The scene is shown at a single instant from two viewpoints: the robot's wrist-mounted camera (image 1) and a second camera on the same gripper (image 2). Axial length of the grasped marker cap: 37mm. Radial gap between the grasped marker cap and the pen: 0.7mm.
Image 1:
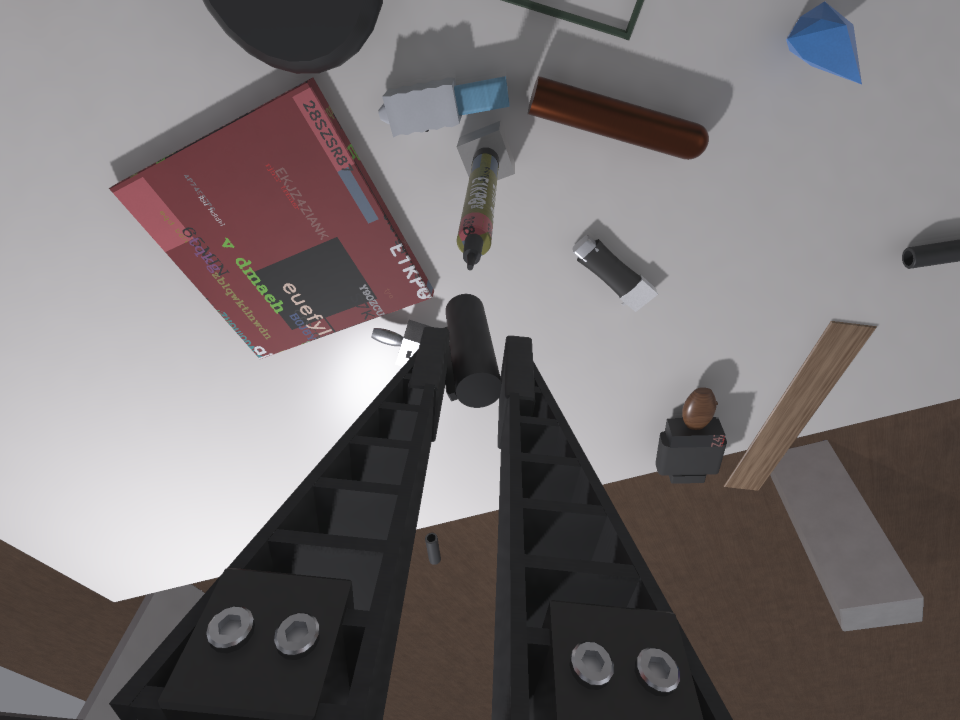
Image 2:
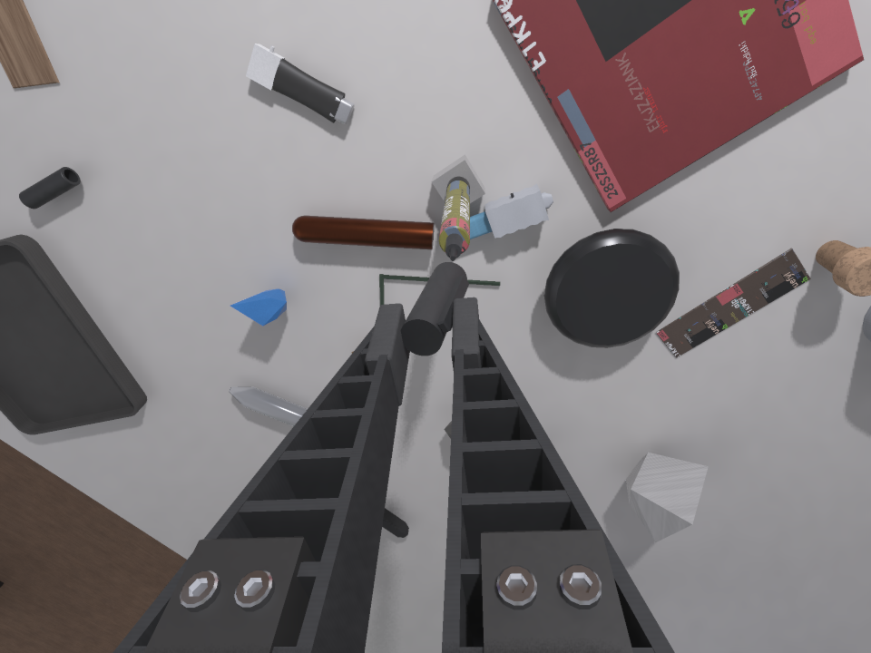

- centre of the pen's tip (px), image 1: (470, 267)
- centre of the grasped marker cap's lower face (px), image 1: (464, 309)
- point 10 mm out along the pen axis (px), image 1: (467, 282)
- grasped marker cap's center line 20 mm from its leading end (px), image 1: (471, 349)
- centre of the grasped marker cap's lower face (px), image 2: (450, 277)
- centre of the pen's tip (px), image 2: (452, 258)
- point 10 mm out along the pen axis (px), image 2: (452, 269)
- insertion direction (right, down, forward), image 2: [0.06, -0.50, 0.86]
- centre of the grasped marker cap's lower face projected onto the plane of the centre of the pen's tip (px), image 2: (452, 253)
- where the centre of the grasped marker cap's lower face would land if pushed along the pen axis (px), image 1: (469, 273)
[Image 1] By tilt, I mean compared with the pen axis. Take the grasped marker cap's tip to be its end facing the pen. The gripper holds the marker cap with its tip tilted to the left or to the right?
The tip is tilted to the left.
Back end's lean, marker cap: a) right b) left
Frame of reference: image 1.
a
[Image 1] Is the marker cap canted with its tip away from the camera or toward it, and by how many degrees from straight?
Tip away from the camera, 2°
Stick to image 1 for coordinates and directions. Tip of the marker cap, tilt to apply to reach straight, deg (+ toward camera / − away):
2°
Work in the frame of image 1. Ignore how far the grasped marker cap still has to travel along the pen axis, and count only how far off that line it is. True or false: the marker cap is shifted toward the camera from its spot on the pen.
False
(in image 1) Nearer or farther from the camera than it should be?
farther
